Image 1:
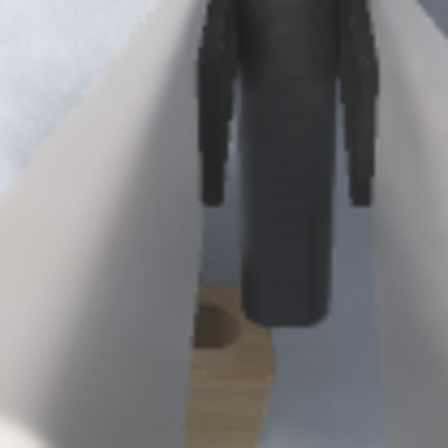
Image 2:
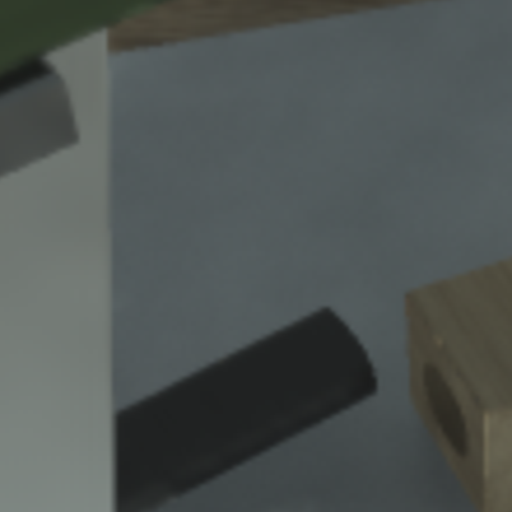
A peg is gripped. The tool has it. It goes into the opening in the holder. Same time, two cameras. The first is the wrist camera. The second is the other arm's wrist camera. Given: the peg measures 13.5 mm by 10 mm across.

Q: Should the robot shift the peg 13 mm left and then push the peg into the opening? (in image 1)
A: Not yet. Tilt the peg's rear end 10 deg right, pivoting on its tip. Twist it 3 deg counterclockwise, as seen from its rear end. Then make that move, and push it straight in.
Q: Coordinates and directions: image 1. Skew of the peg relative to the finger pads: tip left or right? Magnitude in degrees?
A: 0 deg
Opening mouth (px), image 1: [195, 324]
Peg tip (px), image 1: [286, 306]
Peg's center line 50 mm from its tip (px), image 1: [288, 9]
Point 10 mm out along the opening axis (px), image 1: [203, 278]
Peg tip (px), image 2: [348, 350]
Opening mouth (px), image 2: [445, 409]
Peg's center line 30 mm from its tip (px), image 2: [141, 457]
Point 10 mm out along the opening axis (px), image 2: [371, 434]
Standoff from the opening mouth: 8 mm
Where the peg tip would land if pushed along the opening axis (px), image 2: [403, 332]
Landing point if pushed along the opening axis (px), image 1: [277, 340]
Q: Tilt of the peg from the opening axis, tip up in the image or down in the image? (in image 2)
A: Up
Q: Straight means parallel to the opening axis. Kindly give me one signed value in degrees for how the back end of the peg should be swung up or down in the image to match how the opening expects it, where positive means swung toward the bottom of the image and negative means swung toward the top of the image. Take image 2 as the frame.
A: -8°
